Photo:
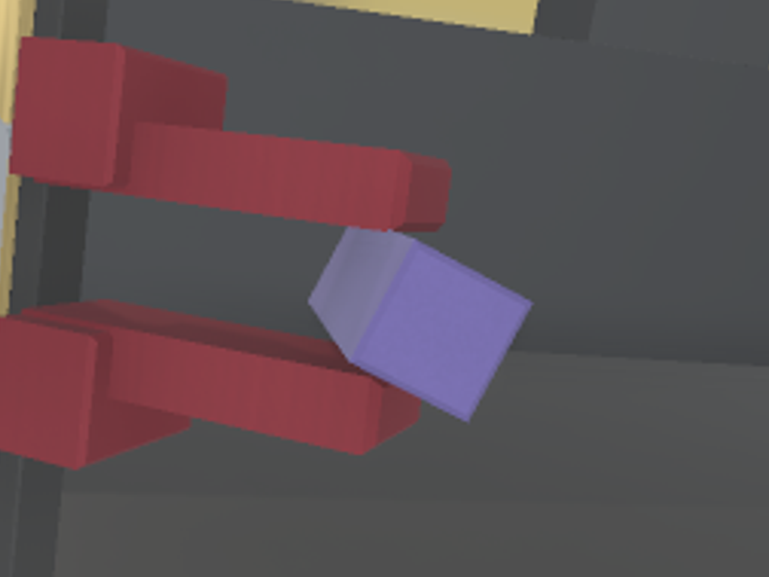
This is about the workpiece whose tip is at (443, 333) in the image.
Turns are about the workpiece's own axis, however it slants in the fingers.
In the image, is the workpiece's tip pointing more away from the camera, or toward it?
toward
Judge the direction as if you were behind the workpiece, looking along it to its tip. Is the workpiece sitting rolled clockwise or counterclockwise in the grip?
counterclockwise
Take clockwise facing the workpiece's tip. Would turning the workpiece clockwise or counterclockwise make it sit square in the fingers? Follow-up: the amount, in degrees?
counterclockwise, 21°
